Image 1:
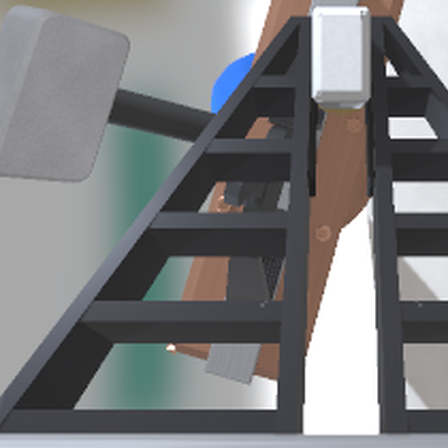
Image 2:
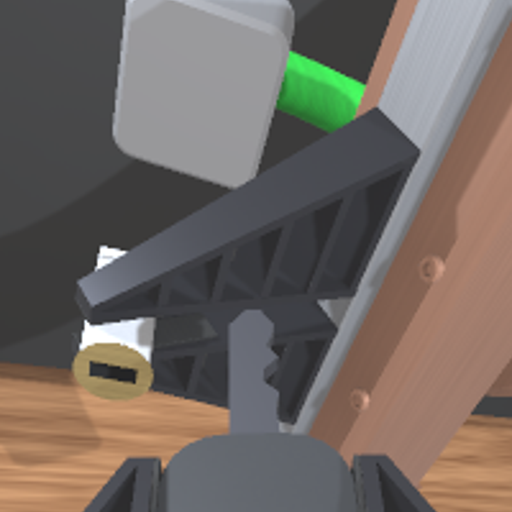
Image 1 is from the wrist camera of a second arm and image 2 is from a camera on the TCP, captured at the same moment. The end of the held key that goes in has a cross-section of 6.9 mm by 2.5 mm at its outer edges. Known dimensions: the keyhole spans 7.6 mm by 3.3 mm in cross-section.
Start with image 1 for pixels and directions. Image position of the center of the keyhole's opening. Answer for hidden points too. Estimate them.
[341, 75]

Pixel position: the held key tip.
[232, 189]

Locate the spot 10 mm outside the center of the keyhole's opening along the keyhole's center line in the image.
[341, 80]

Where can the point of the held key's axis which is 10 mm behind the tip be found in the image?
[245, 185]

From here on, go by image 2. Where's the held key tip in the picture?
[252, 316]

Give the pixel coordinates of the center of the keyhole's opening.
[113, 372]

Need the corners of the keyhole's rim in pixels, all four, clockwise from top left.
[90, 360], [138, 369], [135, 384], [88, 375]

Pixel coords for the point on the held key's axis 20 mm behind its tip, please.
[255, 422]

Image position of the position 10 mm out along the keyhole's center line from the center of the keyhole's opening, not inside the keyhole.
[106, 417]

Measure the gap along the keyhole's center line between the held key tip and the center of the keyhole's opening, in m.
0.0016

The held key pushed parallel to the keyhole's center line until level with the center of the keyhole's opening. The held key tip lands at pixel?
[252, 309]

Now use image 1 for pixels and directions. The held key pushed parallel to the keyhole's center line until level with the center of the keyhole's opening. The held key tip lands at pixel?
[230, 190]

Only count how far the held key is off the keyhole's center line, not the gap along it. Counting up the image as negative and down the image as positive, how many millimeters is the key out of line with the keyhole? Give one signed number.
+18.7 mm

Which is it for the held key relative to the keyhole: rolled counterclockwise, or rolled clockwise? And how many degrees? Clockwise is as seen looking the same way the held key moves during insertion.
16 degrees counterclockwise

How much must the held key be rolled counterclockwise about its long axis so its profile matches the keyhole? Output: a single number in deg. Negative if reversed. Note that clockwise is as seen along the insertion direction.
-16

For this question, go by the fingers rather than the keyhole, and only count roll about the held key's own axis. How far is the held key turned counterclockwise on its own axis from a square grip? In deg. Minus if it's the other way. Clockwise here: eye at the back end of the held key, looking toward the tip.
0

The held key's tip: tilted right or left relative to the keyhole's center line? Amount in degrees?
3 degrees left

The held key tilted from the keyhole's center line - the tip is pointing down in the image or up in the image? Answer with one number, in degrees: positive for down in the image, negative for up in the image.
-1

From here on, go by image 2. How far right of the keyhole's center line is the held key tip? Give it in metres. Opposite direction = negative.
+0.0206
